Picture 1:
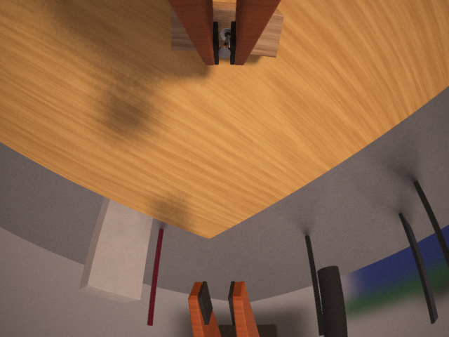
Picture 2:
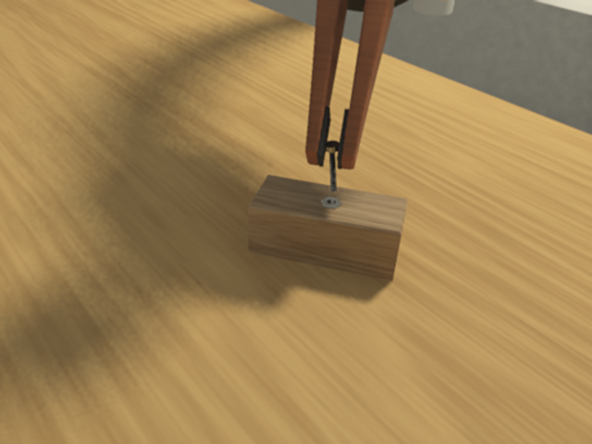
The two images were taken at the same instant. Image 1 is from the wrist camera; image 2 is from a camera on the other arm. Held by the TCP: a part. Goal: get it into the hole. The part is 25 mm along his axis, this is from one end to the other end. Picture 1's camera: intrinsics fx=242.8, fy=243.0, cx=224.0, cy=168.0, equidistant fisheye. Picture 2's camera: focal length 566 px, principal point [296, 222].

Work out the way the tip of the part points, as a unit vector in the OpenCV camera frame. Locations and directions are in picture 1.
[0.10, -0.78, 0.62]

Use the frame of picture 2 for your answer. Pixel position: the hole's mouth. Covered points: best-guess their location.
[331, 201]

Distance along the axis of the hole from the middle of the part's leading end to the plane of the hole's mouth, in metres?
0.006 m

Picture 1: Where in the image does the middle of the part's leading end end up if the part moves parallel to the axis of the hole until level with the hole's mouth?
[228, 34]

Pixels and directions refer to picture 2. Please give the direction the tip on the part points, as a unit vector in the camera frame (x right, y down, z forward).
[0.07, 0.79, 0.60]

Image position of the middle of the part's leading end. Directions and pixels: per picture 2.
[333, 190]

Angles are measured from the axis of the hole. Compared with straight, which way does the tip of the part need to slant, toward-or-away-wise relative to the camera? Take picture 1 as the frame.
Away from the camera

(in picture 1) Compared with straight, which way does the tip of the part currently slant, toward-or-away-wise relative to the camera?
Toward the camera

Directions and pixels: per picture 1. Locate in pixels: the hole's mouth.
[227, 34]

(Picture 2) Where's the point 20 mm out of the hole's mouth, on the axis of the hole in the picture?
[334, 165]

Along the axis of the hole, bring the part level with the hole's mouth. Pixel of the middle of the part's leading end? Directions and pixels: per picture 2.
[332, 201]

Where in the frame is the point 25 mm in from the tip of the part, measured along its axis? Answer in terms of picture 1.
[224, 52]

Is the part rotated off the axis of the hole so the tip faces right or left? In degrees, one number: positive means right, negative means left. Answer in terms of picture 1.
6

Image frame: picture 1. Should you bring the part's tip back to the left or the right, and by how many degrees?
The left, 6°

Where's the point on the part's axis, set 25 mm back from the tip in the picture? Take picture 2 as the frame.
[331, 144]

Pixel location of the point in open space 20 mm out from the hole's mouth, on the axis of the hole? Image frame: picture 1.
[227, 44]

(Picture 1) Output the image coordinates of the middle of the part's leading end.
[228, 37]

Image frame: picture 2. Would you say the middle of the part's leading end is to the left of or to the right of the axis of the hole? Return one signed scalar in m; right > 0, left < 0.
0.001
